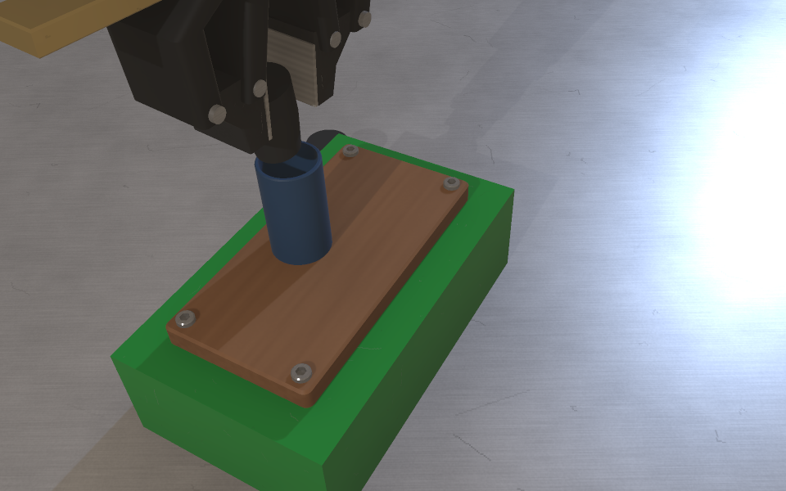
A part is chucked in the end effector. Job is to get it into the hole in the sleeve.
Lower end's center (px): [278, 146]
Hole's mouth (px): [288, 159]
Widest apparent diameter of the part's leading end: 47 px
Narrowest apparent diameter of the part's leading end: 32 px
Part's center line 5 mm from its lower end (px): [274, 134]
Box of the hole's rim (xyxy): [258, 141, 317, 178]
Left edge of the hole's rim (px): [258, 163]
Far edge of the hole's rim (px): [285, 142]
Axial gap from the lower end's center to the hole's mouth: 7 mm
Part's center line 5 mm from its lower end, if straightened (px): [275, 133]
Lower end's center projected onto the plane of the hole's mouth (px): [281, 165]
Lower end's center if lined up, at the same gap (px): [284, 140]
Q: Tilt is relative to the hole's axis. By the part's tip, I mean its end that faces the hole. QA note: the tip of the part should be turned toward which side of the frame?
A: Left
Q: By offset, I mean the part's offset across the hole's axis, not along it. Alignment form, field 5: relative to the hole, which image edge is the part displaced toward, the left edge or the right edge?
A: Left edge
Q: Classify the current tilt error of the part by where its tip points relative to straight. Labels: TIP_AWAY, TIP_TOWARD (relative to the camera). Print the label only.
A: TIP_AWAY
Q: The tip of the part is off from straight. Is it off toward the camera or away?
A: away
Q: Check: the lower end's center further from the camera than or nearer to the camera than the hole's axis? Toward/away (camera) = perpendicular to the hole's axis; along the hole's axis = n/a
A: Nearer
